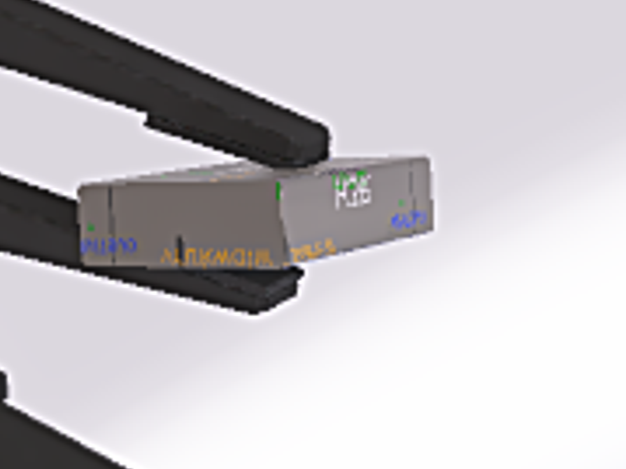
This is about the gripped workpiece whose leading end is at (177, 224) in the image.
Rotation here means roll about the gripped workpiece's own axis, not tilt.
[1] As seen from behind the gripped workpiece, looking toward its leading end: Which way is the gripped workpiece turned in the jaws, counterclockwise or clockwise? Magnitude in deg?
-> clockwise, 19°

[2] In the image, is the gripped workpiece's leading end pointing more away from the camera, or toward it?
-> toward

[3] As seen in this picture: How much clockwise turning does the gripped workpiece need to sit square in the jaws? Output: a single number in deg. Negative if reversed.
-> 19

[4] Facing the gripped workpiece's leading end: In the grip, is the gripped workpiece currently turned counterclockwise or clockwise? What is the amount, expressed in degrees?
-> counterclockwise, 19°

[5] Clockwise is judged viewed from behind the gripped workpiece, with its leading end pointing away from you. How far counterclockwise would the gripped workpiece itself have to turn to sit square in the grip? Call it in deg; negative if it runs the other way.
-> 19
